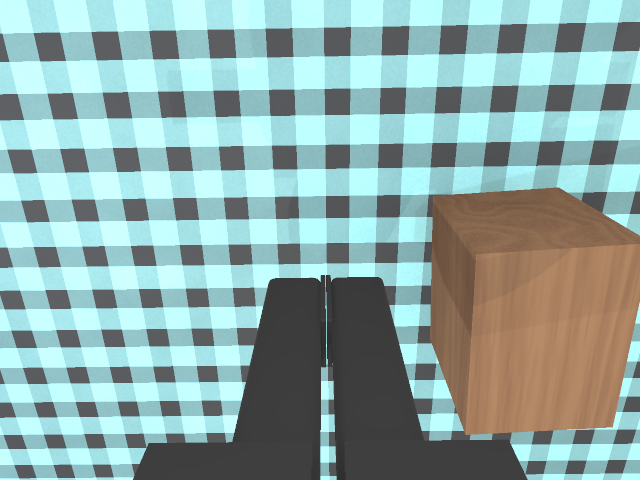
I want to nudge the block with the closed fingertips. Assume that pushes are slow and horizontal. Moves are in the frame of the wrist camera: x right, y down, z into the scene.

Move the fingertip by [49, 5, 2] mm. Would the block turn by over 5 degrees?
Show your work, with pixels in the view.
The push goes from [325, 295] to [502, 312].
In the view, it goes mostly right.
The center of mass is at [515, 302]. Projected to the push's height, it's at [522, 311].
The push's line passes through the center of mass.
Pushing right, through the center of mass, slides it with almost no turn.
Answer: No

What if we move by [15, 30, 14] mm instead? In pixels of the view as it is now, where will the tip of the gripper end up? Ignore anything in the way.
[375, 389]
